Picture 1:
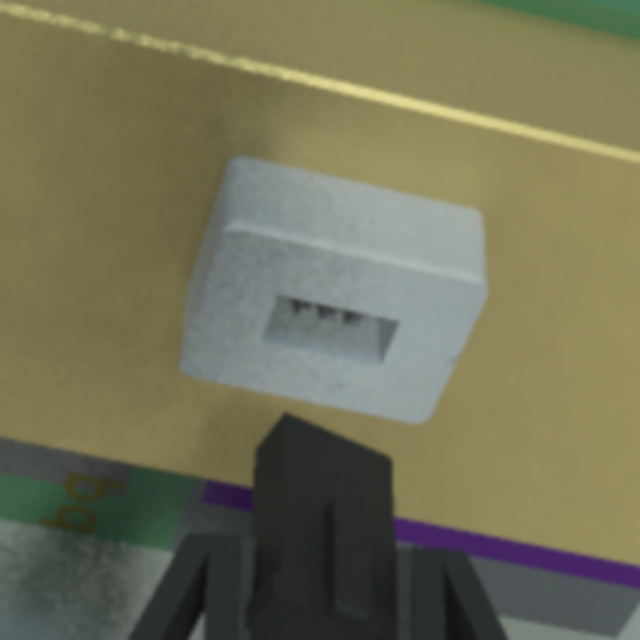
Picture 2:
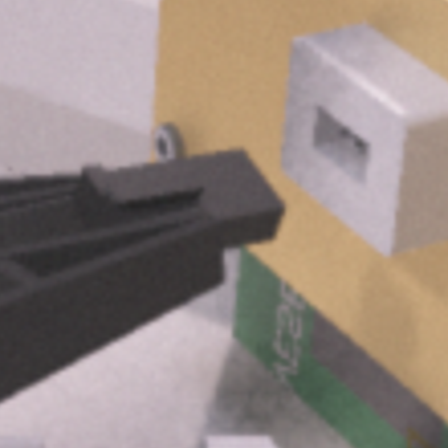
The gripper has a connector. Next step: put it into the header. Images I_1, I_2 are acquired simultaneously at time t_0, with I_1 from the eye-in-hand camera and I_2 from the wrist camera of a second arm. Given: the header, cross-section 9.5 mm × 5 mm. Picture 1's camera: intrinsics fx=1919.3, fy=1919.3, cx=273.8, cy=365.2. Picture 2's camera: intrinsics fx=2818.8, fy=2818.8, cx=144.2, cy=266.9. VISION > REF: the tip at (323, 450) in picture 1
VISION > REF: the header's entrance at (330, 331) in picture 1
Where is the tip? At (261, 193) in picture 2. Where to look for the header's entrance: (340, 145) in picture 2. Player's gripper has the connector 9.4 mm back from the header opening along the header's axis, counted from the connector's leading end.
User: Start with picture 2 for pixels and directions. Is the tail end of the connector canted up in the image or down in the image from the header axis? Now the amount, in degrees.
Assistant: Up, 3 degrees
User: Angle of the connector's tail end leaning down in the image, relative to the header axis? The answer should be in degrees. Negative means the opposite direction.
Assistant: -3
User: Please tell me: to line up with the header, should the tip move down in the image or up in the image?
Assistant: Up
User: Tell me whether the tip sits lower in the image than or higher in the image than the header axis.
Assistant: Lower
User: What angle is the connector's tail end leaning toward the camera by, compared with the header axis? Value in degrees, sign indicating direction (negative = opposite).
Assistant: 2
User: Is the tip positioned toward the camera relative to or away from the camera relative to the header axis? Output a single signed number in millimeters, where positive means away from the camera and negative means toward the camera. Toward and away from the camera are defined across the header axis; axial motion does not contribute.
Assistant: 1.3
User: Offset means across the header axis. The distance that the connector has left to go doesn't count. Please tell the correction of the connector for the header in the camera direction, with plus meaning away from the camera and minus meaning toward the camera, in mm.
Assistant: -1.3 mm
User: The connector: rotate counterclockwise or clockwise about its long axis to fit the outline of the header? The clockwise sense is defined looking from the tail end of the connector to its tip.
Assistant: Counterclockwise
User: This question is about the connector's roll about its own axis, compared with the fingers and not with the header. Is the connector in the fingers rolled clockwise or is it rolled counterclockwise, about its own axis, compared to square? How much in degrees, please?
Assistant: Clockwise, 26 degrees
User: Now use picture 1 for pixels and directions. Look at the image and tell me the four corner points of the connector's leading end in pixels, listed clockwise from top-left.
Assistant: (285, 408), (392, 454), (360, 491), (254, 447)
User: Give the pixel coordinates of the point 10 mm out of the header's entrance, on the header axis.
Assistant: (328, 428)
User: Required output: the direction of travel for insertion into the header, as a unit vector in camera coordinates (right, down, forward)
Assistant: [0.04, -0.71, 0.70]
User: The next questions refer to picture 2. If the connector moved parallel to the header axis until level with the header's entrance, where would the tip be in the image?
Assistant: (340, 174)
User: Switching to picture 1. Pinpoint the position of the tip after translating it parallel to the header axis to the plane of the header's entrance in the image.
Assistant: (325, 359)
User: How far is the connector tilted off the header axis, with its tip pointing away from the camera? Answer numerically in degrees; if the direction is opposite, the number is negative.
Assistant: 4
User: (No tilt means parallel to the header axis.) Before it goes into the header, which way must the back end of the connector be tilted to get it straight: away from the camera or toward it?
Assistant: The back end must be tilted 4° away from the camera.
